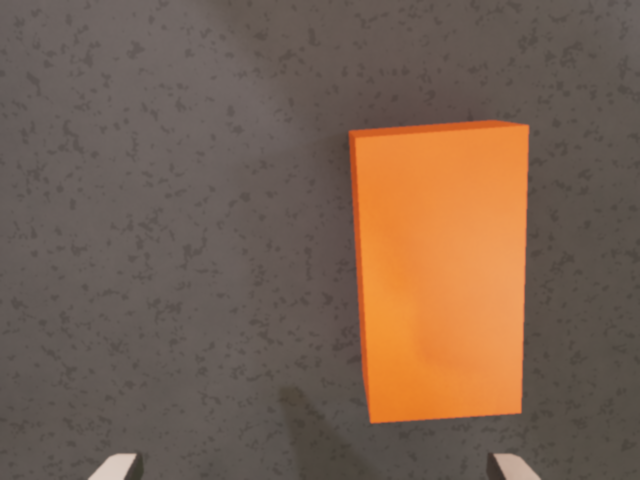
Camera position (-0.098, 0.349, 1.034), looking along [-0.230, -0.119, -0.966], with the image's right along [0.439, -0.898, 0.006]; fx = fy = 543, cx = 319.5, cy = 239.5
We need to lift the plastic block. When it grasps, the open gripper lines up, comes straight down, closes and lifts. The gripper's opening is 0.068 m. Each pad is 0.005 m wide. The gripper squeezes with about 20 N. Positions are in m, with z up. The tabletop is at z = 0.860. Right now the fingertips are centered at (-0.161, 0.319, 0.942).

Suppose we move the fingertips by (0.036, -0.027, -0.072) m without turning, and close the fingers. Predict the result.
It's held firmly, and lifts cleanly.

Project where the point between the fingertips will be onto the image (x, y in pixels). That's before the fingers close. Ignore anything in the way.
(440, 258)
